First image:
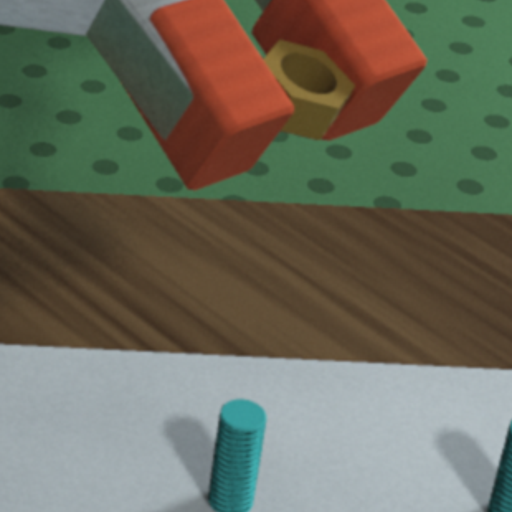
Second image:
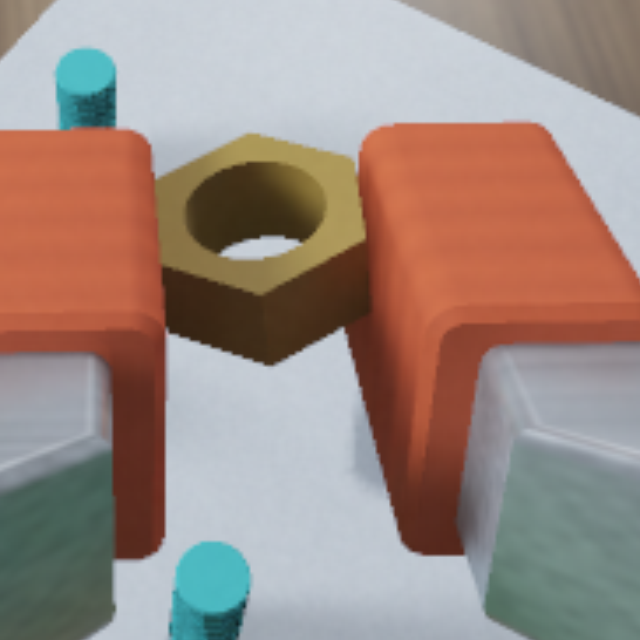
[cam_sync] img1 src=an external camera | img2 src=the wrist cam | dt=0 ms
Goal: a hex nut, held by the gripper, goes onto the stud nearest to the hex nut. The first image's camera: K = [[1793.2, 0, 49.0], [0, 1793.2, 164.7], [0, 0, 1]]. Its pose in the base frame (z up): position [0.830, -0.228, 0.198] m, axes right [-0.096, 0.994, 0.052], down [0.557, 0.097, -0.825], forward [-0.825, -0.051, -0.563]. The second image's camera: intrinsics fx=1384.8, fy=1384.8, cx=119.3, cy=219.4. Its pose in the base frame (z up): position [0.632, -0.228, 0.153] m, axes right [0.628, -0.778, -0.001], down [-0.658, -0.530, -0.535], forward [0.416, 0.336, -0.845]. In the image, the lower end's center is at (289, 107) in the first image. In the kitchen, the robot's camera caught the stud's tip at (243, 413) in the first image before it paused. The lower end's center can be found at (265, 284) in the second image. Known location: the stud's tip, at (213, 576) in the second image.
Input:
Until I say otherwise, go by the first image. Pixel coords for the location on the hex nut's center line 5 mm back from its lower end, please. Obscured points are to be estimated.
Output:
(308, 74)

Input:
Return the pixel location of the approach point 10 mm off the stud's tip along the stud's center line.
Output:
(252, 351)

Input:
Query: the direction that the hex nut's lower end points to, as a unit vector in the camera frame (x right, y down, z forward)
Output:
[-0.33, 0.71, 0.63]

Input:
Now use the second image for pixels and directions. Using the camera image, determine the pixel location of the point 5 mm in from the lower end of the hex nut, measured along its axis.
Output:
(254, 209)

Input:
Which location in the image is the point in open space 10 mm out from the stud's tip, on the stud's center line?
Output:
(221, 531)

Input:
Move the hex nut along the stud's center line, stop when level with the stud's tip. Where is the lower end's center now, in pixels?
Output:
(213, 576)

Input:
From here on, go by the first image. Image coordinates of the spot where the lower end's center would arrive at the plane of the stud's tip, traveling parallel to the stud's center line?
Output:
(243, 413)

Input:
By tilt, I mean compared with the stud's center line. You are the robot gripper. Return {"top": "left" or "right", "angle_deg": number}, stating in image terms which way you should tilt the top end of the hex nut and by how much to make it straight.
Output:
{"top": "left", "angle_deg": 17.3}

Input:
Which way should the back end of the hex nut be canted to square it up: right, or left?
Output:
It should be canted left.

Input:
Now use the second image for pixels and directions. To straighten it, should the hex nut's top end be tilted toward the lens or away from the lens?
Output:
Toward the lens, 12.6 degrees.

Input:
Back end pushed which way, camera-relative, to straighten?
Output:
Toward the camera.
